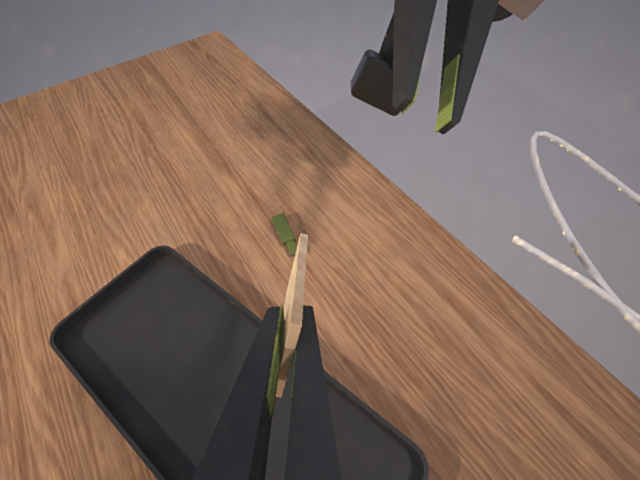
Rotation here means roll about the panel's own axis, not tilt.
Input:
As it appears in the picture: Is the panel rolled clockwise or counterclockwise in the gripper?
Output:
clockwise

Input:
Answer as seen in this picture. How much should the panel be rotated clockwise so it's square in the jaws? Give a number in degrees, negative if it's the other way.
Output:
-16

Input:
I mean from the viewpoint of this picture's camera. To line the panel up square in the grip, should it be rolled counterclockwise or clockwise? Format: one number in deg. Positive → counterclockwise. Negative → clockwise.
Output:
+16
